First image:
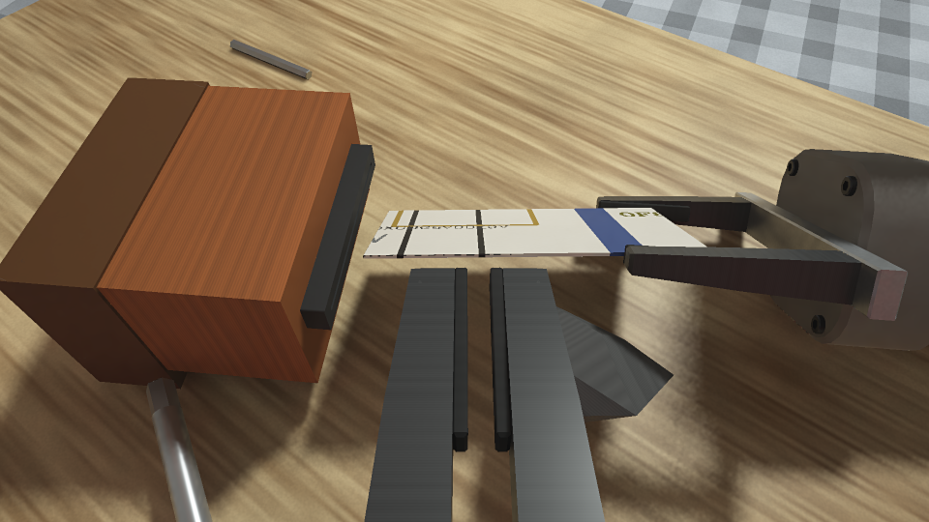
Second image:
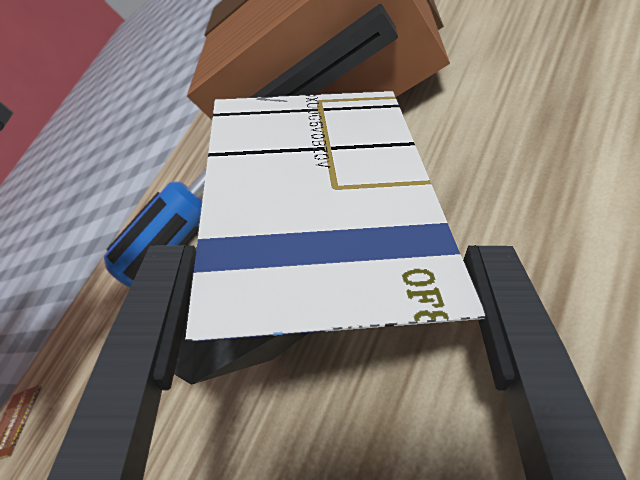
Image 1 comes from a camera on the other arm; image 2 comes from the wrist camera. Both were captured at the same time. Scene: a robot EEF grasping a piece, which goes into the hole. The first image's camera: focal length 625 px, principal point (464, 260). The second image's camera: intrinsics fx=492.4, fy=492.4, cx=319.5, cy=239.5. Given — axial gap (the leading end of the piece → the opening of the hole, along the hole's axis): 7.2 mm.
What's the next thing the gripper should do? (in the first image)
Tilt the piece's tail end 4.5 degrees down in the image and 4.3 degrees toward the camera, pivoting on its tip. Roll it 36.8 degrees counterclockwise, as seen from its tail end. Then push it straight in.
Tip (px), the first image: (377, 231)
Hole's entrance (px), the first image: (353, 229)
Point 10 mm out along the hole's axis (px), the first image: (387, 232)
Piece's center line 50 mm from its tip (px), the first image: (552, 229)
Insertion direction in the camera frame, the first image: [-0.99, -0.07, 0.08]
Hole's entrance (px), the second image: (305, 84)
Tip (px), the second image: (304, 96)
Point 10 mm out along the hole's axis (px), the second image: (304, 101)
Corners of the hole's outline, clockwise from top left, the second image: (242, 125), (375, 33), (377, 37), (245, 127)
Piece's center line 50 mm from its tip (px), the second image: (320, 201)
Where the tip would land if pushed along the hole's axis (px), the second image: (305, 84)
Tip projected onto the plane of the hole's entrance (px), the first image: (353, 229)

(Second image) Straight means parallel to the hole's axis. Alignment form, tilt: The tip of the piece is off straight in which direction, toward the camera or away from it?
The tip is off straight by 3.6° away from the camera.

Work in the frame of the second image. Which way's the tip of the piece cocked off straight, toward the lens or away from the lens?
Away
